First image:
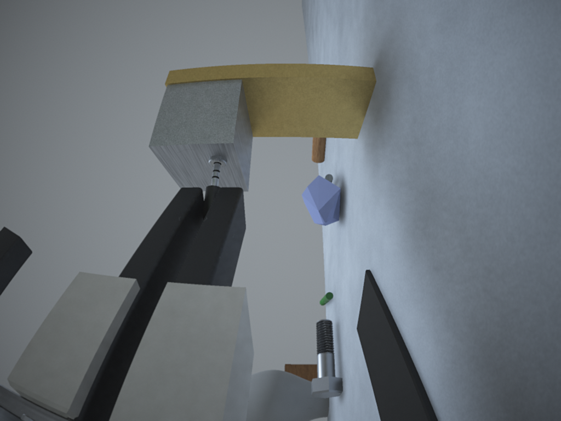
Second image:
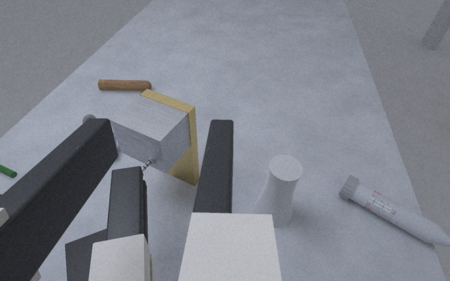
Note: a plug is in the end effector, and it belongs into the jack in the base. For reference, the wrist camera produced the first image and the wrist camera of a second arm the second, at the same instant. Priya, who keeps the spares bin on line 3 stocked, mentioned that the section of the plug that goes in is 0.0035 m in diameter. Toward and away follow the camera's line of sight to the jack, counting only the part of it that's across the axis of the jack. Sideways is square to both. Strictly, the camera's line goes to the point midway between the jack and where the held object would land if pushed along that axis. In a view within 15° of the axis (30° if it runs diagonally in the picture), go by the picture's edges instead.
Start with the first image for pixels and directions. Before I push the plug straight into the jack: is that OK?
Yes. It's lined up and straight, so guide it straight in.
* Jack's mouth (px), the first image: (217, 163)
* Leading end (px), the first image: (217, 163)
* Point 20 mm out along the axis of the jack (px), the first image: (212, 200)
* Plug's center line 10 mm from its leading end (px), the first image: (215, 181)
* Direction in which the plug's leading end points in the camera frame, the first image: [0.03, -0.94, 0.35]
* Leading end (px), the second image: (149, 161)
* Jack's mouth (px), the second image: (149, 161)
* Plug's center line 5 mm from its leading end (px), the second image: (146, 165)
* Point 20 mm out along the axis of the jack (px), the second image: (135, 177)
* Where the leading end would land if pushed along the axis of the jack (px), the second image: (149, 161)
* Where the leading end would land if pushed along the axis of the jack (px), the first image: (217, 163)
